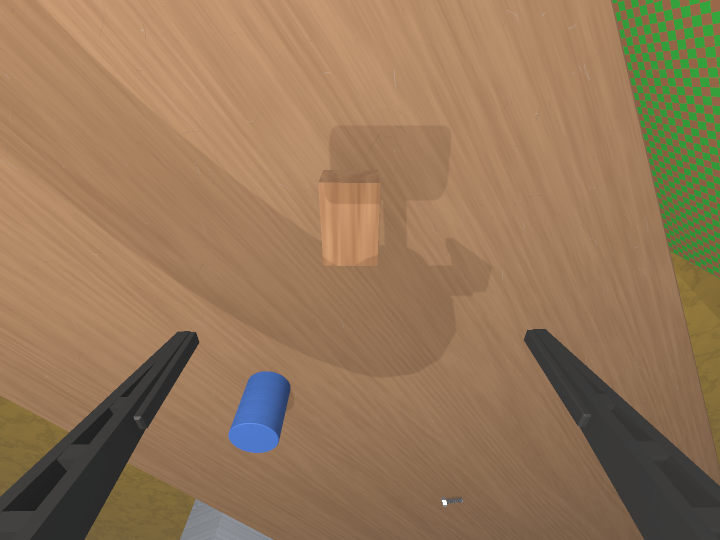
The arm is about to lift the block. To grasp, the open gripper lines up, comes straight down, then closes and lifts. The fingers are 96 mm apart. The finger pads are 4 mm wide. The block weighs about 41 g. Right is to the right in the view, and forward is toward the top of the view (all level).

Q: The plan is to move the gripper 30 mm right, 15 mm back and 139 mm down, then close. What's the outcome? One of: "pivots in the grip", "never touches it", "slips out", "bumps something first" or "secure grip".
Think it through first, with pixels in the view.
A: Open fingertips: [333, 214] and [473, 212]
Their height above the table: 13 mm
Way in: a finger hits the block at [329, 226].
Answer: bumps something first

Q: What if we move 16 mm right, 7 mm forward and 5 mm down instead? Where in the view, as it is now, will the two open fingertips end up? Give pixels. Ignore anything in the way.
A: [252, 306] and [576, 304]

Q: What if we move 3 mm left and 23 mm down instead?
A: [218, 292] and [489, 290]

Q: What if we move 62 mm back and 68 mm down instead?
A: [276, 337] and [444, 336]
